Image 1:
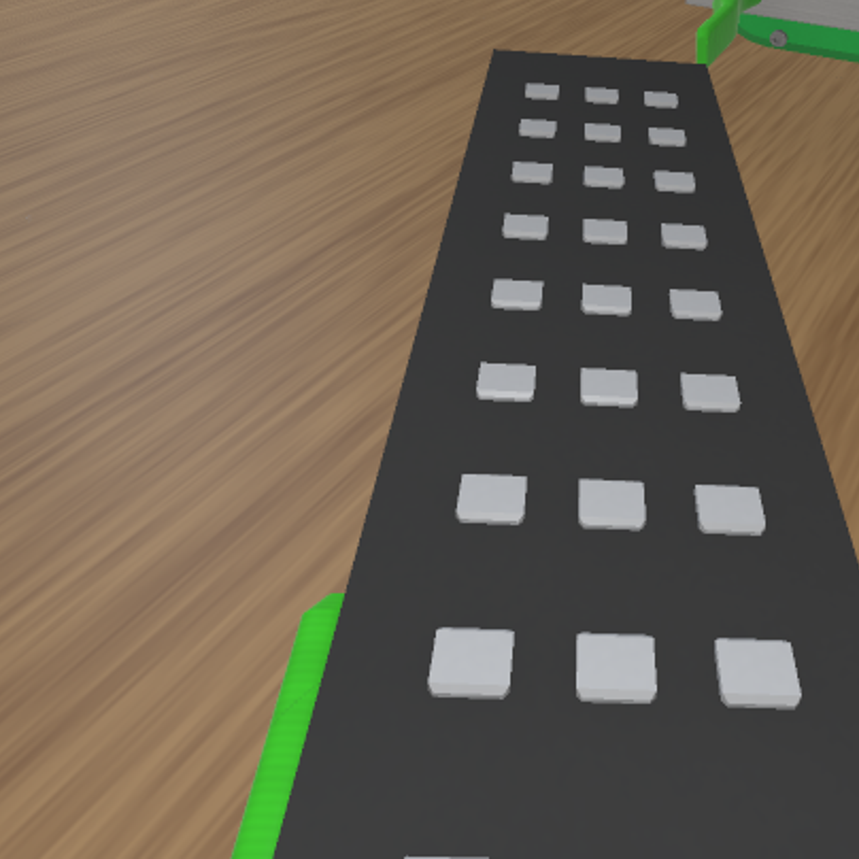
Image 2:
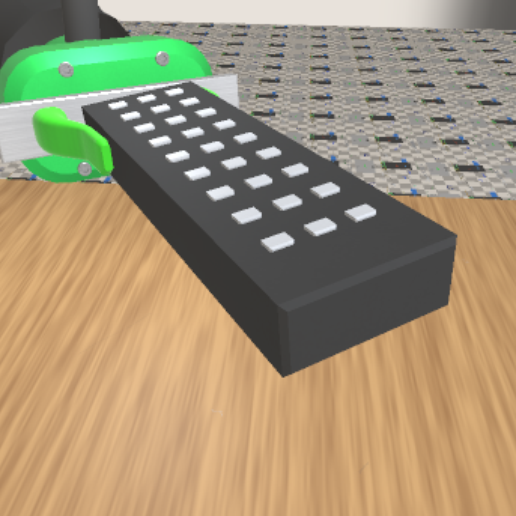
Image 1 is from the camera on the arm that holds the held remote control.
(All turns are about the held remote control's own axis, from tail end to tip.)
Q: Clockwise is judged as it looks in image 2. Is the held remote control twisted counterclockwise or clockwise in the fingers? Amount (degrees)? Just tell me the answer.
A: counterclockwise, 5 degrees

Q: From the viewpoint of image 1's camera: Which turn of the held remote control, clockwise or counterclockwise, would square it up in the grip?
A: counterclockwise

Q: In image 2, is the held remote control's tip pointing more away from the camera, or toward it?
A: toward
